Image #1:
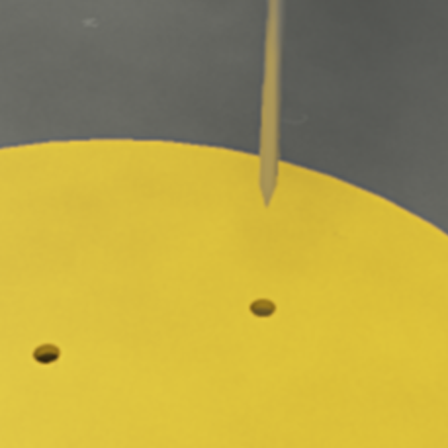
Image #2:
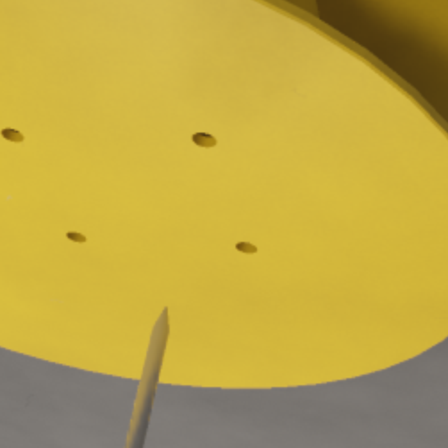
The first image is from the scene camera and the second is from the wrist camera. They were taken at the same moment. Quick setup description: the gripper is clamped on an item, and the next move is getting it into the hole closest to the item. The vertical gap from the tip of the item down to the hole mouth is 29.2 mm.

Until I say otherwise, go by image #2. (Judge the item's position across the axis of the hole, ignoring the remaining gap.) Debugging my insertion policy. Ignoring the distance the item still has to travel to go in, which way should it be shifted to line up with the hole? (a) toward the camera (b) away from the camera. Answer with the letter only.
a

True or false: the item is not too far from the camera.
False

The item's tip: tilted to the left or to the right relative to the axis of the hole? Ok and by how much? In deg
Left, 1°

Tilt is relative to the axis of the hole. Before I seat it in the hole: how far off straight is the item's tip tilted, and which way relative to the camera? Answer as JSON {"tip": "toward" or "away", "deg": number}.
{"tip": "away", "deg": 8}

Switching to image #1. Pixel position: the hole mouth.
(262,307)

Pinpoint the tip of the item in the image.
(266,206)

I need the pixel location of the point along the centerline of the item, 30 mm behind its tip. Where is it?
(275,40)

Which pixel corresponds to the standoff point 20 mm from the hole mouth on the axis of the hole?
(265,221)

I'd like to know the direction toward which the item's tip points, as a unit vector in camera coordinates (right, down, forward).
[-0.07, 0.87, 0.48]

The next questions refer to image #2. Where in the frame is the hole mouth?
(204,140)

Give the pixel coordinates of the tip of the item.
(166,307)

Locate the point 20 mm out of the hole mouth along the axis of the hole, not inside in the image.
(179,241)

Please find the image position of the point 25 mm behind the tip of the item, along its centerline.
(135,441)

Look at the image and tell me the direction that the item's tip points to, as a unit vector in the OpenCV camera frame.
[0.23, -0.83, 0.51]

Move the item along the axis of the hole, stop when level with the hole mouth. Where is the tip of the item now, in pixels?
(202,160)

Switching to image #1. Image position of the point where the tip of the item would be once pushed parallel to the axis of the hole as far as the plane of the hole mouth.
(263,336)

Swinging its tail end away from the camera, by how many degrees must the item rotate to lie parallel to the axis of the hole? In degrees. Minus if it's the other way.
-7
